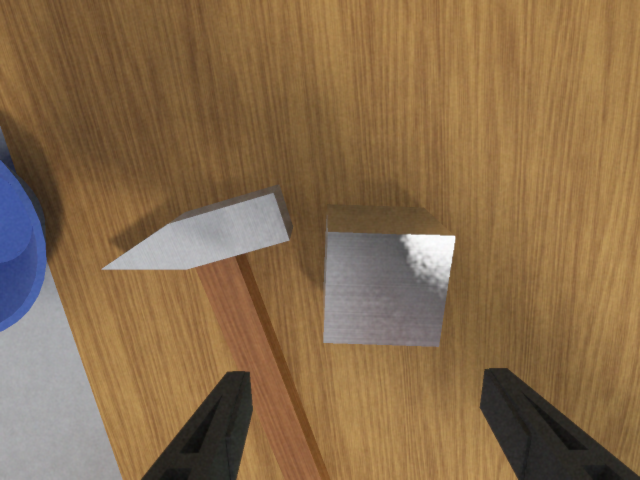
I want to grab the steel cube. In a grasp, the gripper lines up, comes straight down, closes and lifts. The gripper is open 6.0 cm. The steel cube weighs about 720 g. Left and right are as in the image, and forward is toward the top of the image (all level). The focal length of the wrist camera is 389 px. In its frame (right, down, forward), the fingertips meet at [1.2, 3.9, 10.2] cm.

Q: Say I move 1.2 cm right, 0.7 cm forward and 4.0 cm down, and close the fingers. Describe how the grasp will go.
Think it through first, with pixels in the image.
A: Open fingertips: [305, 297] and [476, 295]
Their height above the table: 5.3 cm
Way in: clear.
Between the pads: nothing. They close 0.8 cm short of it.
Answer: The fingers miss it, and close on air.

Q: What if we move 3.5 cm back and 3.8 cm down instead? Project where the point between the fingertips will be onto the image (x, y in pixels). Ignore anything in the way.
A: [352, 400]

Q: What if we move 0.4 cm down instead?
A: [364, 378]

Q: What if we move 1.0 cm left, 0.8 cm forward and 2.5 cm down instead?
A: [326, 315]
